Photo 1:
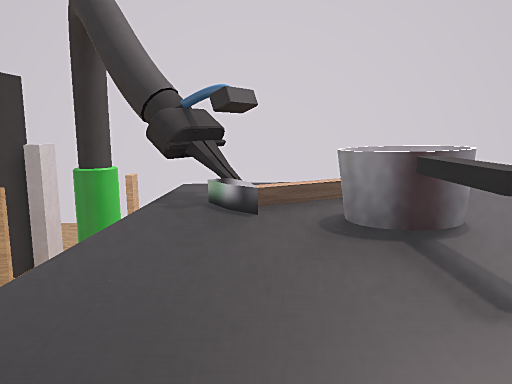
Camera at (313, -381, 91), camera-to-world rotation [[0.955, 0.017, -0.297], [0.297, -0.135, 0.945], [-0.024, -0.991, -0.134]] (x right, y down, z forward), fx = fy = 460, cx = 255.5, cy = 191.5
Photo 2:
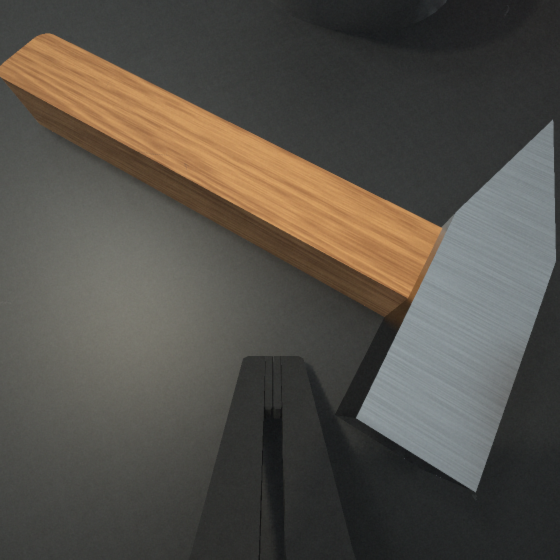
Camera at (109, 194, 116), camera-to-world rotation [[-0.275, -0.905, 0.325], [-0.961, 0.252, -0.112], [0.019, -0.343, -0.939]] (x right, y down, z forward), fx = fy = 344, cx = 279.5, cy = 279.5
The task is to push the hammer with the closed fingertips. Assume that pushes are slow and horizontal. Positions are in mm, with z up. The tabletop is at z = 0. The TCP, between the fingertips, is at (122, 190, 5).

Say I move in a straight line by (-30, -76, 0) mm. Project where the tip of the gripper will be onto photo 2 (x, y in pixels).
(532, 387)

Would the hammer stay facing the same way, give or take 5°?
No

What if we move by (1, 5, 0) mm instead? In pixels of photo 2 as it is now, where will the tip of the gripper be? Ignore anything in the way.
(258, 362)
